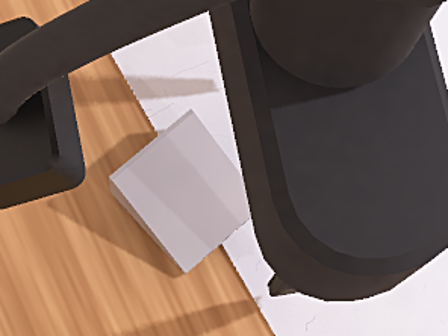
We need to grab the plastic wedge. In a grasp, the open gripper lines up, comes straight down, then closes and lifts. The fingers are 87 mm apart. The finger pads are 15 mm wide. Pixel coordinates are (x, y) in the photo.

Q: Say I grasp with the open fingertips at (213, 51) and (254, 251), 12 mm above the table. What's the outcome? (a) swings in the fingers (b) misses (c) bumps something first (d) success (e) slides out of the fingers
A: e
